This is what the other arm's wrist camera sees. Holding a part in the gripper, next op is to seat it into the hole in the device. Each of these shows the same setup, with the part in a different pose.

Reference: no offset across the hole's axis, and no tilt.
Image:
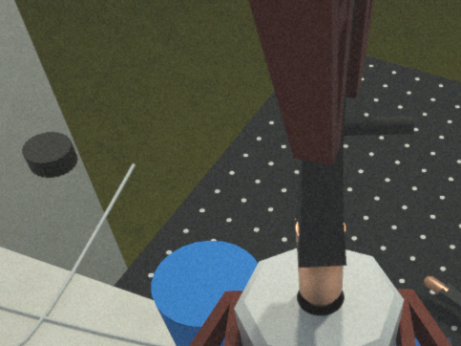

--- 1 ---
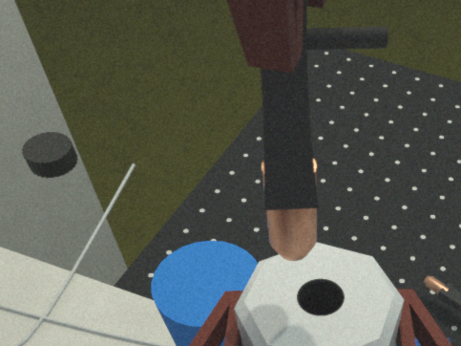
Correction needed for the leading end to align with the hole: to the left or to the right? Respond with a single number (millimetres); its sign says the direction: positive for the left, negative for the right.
-3.8

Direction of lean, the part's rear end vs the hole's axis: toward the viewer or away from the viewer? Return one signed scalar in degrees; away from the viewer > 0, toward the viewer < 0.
0

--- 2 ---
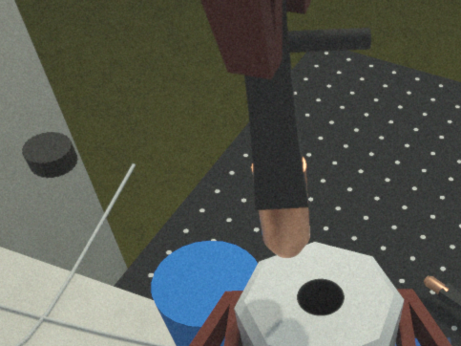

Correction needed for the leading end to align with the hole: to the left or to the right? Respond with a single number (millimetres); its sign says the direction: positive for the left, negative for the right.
-4.7

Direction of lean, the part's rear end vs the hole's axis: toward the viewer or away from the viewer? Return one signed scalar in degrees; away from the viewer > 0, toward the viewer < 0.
-2

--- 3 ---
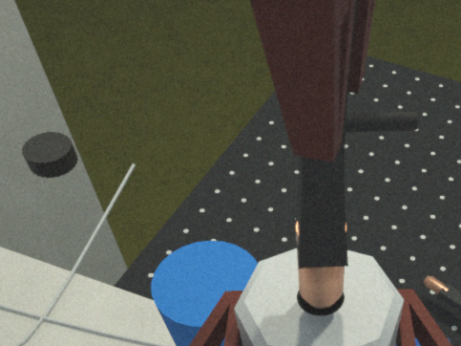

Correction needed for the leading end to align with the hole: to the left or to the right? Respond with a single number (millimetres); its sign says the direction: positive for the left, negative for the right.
0.1

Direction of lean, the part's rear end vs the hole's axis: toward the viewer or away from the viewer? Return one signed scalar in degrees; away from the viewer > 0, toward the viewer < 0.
0
